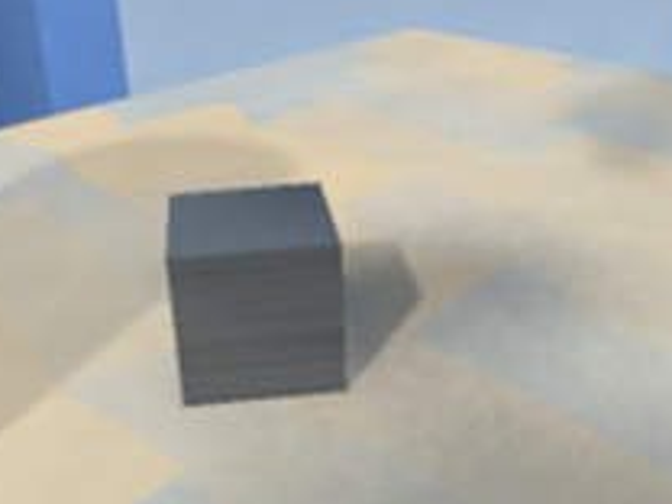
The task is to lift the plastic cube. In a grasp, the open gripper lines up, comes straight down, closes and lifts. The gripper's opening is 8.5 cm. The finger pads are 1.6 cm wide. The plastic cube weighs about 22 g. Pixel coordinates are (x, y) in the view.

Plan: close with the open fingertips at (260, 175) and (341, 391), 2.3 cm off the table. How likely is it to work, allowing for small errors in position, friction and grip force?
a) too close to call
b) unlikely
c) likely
c
